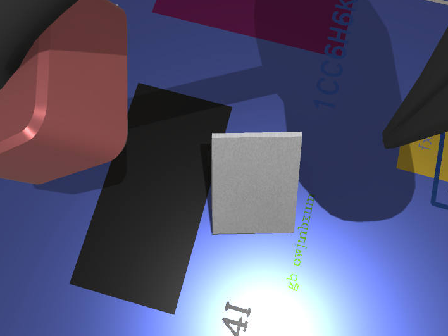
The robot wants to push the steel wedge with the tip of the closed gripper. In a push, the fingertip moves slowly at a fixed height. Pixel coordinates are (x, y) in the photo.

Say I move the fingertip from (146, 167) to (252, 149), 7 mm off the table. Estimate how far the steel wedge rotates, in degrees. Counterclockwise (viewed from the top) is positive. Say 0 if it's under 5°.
-35
